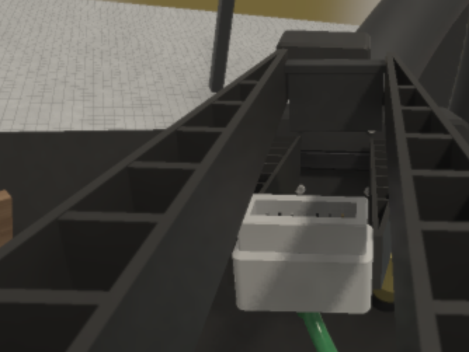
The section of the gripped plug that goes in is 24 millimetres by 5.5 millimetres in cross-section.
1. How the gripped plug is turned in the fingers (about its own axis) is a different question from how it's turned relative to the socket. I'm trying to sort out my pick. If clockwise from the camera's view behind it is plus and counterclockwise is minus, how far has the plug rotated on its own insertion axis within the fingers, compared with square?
-4°
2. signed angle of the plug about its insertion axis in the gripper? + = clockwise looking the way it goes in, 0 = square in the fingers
-4°
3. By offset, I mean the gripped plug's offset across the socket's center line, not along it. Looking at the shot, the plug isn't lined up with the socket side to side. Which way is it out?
Right
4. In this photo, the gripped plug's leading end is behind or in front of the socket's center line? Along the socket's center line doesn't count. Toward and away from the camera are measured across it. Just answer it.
behind
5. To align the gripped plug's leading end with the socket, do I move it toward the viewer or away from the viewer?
toward
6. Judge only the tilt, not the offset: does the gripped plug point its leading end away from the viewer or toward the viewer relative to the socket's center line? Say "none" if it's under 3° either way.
toward
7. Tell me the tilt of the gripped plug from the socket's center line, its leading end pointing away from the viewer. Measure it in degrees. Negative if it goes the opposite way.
-5
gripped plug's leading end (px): (336, 128)
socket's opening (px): (304, 208)
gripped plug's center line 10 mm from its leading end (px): (336, 92)
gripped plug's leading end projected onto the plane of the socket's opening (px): (335, 164)
